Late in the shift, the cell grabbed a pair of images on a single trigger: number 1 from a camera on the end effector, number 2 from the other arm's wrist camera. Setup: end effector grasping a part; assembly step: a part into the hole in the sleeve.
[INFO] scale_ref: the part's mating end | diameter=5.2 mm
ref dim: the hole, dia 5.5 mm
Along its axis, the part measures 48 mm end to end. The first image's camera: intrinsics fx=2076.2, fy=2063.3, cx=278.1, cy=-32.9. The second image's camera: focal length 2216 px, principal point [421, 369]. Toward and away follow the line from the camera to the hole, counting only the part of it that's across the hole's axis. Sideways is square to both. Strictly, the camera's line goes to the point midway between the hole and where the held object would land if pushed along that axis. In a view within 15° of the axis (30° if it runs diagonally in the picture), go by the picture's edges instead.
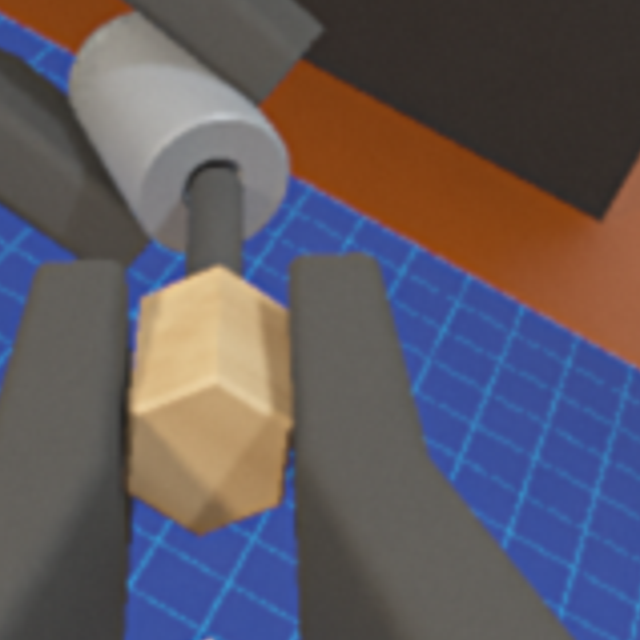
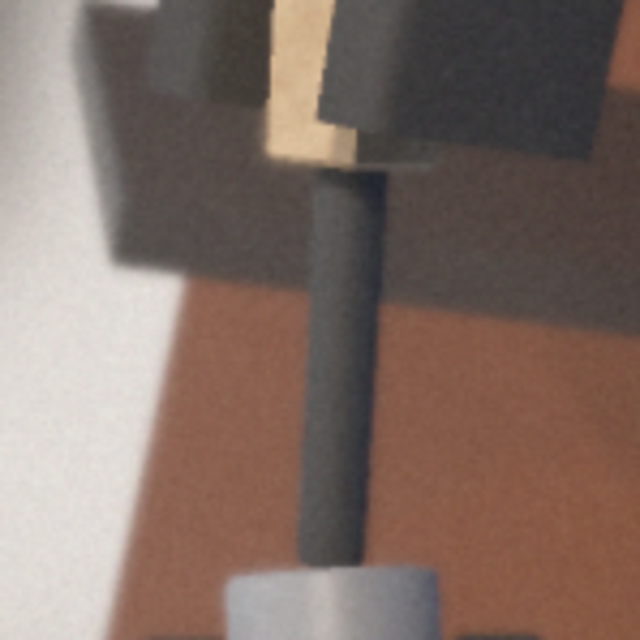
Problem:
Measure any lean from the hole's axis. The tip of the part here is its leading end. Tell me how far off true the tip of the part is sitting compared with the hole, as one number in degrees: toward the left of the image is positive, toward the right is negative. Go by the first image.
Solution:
-13.8°
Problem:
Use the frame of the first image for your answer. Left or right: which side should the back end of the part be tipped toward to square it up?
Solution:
Right
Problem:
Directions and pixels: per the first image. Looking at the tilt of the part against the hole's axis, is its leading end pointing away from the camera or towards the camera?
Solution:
Away
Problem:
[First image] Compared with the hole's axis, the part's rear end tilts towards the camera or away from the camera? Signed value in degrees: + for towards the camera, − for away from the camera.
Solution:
16.5
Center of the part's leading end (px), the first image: [216, 191]
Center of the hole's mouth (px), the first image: [214, 187]
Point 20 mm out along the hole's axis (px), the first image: [288, 299]
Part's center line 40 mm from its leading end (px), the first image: [209, 404]
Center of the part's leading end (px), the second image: [330, 559]
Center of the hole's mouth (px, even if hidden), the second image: [331, 573]
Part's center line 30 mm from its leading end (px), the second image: [353, 153]
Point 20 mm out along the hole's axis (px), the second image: [318, 306]
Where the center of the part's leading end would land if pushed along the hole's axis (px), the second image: [331, 573]
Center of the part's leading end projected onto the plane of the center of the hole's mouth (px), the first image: [213, 186]
